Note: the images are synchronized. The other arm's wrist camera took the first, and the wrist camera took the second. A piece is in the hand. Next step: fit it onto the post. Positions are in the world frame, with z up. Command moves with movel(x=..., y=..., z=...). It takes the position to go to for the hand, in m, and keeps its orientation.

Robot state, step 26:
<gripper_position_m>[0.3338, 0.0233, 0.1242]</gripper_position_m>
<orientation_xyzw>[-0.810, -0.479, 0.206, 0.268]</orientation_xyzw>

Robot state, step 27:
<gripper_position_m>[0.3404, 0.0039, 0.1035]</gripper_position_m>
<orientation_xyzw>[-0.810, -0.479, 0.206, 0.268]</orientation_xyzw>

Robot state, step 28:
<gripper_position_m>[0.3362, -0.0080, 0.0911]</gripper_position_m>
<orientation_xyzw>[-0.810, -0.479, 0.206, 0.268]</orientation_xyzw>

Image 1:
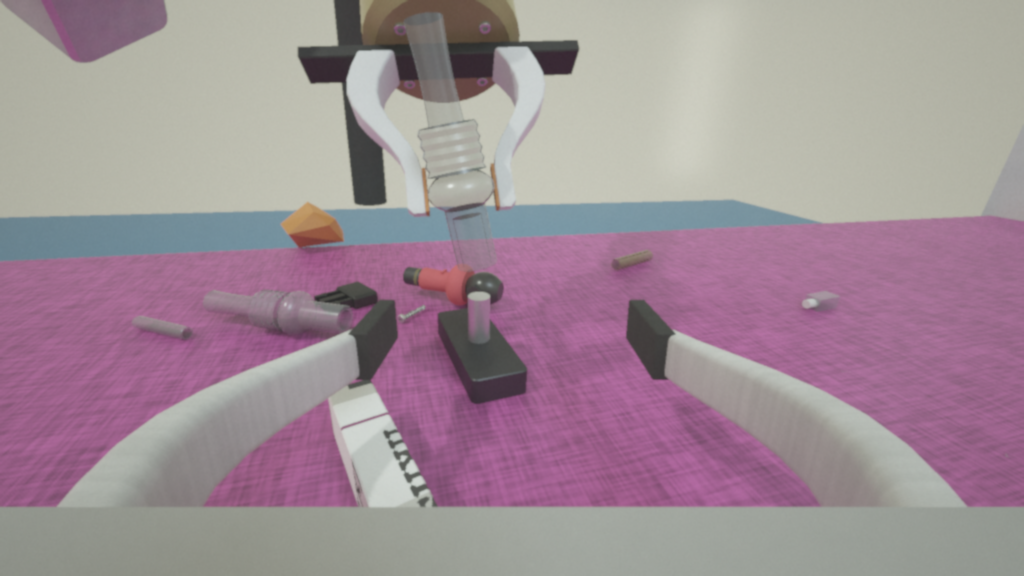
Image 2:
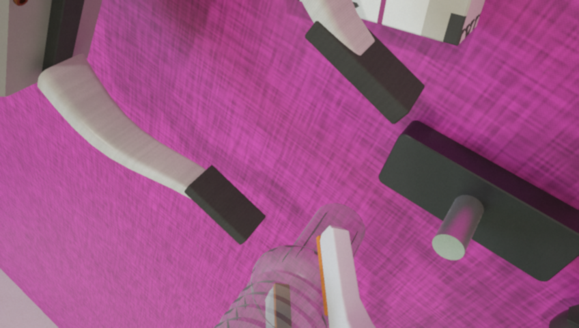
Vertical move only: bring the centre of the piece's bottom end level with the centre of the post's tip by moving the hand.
movel(x=0.3362, y=-0.0080, z=0.0619)
